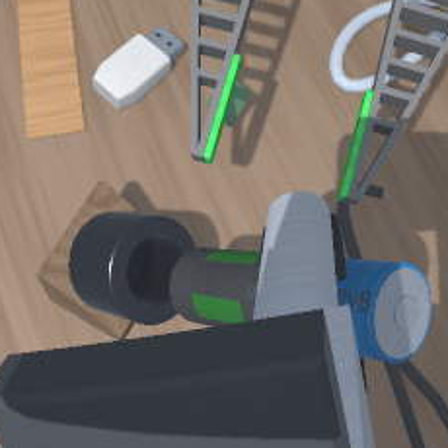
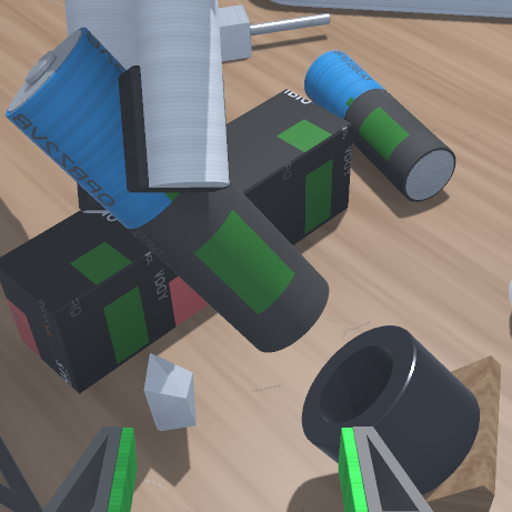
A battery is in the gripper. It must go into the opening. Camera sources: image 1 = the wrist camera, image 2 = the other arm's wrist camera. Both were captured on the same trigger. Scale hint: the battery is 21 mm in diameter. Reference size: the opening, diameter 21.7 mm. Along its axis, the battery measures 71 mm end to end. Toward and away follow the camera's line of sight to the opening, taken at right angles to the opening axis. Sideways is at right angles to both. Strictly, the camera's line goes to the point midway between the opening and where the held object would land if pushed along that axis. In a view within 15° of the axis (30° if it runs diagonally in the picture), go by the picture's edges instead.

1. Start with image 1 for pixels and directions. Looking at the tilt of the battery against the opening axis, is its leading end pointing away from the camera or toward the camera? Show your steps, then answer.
Leading end at x=199, y=285
50 mm back along its center line: x=332, y=304
If it were straight, that would be at x=340, y=314
The difference has a component of 8.6 px toward the camera
At about 2.75 px/mm, that's 8.6 / 2.75 = 3.1 mm
Its tail end leans asin(3.1 / 50) = 4° that way, so its leading end points away from the camera
So: Away

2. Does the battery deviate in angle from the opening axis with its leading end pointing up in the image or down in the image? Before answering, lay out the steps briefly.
Leading end at x=199, y=285
50 mm back along its center line: x=332, y=304
If it were straight, that would be at x=340, y=314
The difference has a component of 8.2 px up in the image
At about 4.43 px/mm, that's 8.2 / 4.43 = 1.9 mm
Its tail end leans asin(1.9 / 50) = 2° that way, so its leading end points down in the image
So: Down

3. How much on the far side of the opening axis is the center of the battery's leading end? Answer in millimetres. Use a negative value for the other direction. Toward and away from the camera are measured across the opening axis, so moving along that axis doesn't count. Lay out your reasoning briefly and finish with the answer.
Image 1: leading end at x=199, y=285, opening at x=156, y=271
Image 2: leading end at x=291, y=315, opening at x=355, y=383
Let g be the gap along the axis, d the offset away from image 1's camera, and s the offset downward in image 1
s ≈ 1.4 mm
In image 1 it looks 12.5 mm out along the axis: 0.6 g + 0.8 d = 12.5
In image 2 it looks 20.3 mm out along the axis: 0.85 g + 0.16 d + 0.51 s = 20.3
Solving: g = 23.4 mm, d = -1.9 mm
So: -1.9
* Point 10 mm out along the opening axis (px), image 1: x=176, y=275
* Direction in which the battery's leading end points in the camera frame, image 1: [-0.61, 0.02, 0.79]
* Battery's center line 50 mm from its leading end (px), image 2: x=125, y=151
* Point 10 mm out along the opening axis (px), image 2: x=326, y=359
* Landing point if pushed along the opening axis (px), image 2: x=360, y=375
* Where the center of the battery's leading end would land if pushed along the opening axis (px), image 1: x=150, y=274

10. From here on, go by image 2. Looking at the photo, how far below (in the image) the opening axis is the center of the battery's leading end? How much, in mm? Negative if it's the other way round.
-2.2
